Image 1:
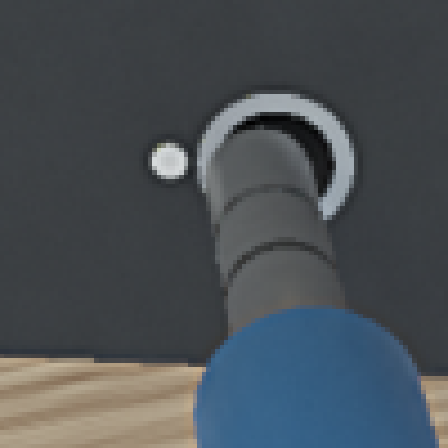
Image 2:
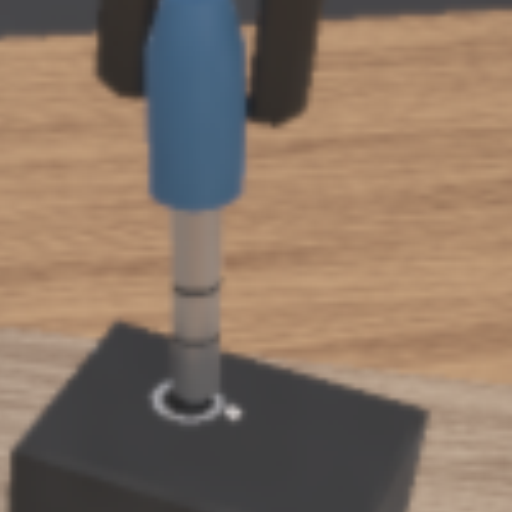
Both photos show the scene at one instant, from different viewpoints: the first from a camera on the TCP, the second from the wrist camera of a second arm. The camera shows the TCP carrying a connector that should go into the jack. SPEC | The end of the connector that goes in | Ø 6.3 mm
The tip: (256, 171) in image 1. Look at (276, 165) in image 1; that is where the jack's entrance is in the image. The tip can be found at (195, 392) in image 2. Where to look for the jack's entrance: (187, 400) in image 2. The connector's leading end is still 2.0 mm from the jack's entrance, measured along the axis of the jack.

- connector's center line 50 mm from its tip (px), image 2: (196, 33)
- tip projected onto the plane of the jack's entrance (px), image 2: (194, 404)
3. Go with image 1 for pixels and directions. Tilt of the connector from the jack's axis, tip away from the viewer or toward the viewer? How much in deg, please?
away, 1°
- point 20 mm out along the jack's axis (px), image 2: (202, 272)
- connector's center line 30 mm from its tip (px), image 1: (308, 409)
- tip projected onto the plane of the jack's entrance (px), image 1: (257, 158)
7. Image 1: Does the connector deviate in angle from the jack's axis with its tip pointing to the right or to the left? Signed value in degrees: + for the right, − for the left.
-6
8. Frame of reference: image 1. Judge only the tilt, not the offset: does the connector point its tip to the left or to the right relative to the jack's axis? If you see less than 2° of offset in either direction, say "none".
left
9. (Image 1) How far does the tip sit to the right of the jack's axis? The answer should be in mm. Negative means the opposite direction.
-1.1
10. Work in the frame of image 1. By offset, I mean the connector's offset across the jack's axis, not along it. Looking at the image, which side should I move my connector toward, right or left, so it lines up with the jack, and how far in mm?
Right, 1.1 mm
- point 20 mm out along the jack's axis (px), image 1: (273, 315)
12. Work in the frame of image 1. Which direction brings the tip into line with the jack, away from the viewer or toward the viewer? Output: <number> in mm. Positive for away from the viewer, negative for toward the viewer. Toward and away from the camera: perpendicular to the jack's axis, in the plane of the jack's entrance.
0.4
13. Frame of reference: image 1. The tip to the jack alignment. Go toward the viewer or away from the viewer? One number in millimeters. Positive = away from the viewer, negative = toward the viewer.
0.4
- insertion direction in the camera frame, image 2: [-0.01, 0.77, 0.63]
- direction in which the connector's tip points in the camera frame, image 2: [0.08, 0.79, 0.61]
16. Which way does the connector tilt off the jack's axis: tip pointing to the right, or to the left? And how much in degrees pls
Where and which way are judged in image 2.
right, 6°
